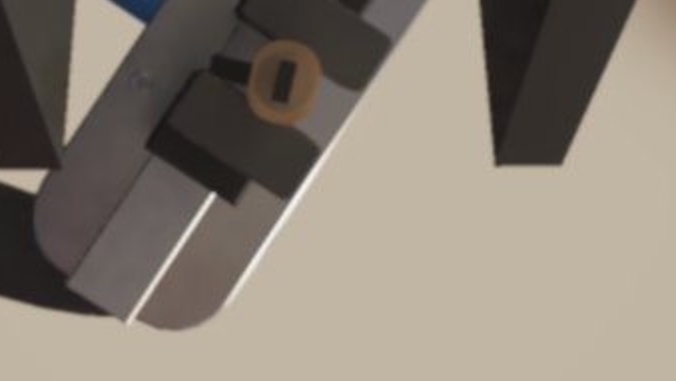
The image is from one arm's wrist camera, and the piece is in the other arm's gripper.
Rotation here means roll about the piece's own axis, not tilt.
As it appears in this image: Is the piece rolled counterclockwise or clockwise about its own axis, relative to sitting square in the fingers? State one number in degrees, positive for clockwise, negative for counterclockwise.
-20
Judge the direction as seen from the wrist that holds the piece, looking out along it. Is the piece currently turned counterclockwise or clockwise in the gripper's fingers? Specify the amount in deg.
clockwise, 20 degrees
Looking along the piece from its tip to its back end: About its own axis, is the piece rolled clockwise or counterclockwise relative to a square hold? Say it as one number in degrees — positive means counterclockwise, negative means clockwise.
20
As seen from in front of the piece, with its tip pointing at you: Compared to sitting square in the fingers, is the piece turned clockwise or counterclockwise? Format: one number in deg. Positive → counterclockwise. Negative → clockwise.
20
